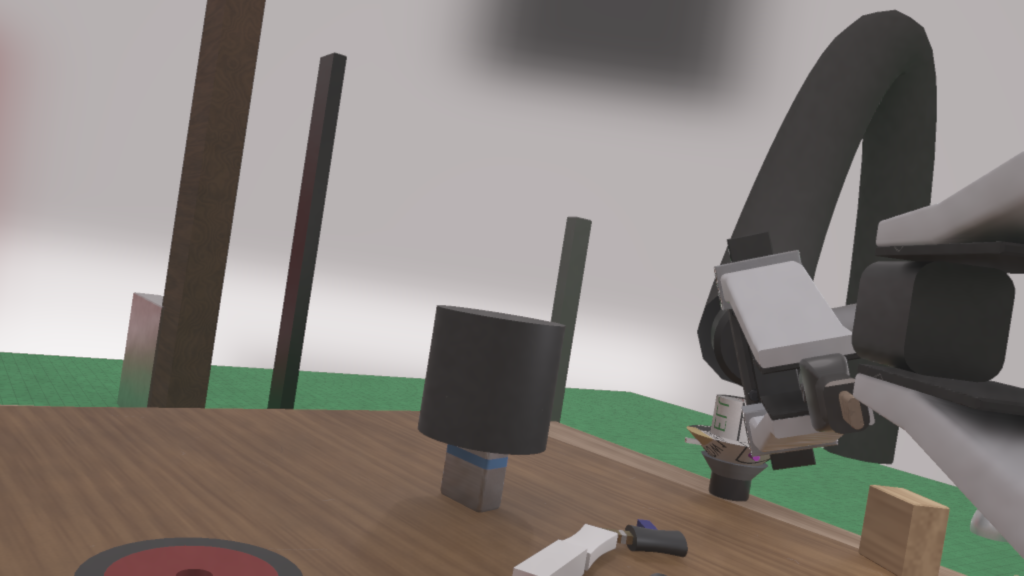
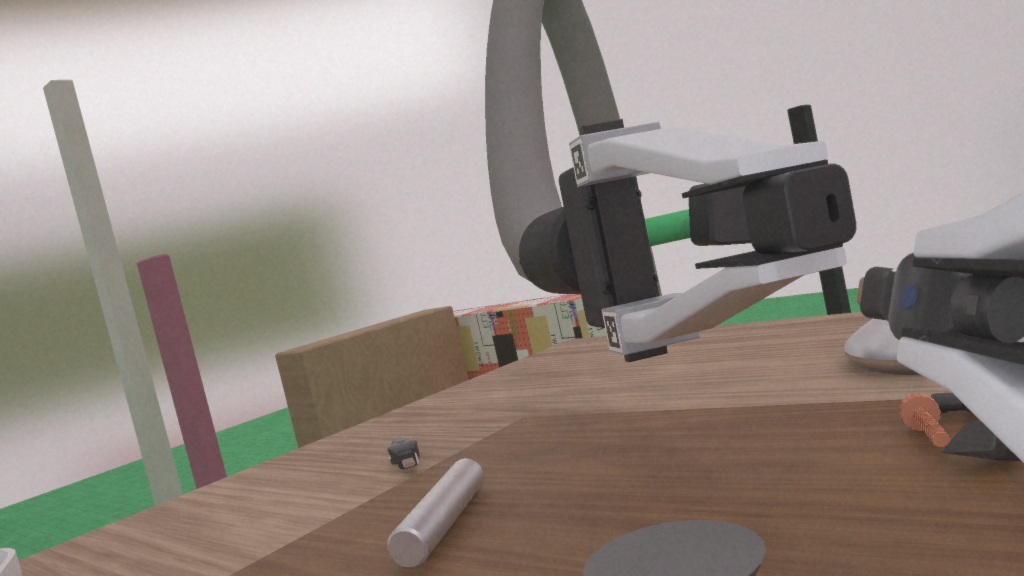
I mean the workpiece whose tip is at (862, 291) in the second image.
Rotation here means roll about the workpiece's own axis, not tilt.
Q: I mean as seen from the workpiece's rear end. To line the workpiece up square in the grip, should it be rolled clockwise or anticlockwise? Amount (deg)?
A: 0 deg
